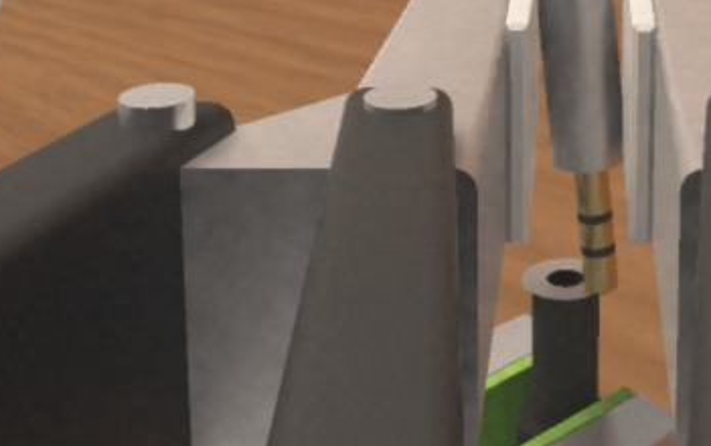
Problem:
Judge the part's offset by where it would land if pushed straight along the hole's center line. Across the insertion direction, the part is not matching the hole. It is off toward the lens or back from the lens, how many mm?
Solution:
Toward the lens, 2.9 mm.
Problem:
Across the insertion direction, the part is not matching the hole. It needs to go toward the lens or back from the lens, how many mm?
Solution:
Back from the lens, 2.9 mm.
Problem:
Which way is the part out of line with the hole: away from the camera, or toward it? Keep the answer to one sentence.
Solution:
It is out of line toward the camera.
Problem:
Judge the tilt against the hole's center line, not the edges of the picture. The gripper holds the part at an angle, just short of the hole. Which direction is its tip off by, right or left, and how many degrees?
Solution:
Right, 5.5 degrees
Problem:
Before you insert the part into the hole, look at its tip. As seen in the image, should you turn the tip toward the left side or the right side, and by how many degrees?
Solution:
The left side, 5.5 degrees
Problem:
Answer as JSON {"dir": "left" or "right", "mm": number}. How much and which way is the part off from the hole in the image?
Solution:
{"dir": "right", "mm": 3.7}
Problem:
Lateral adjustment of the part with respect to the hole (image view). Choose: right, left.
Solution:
Left
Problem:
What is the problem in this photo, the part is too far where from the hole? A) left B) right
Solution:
B
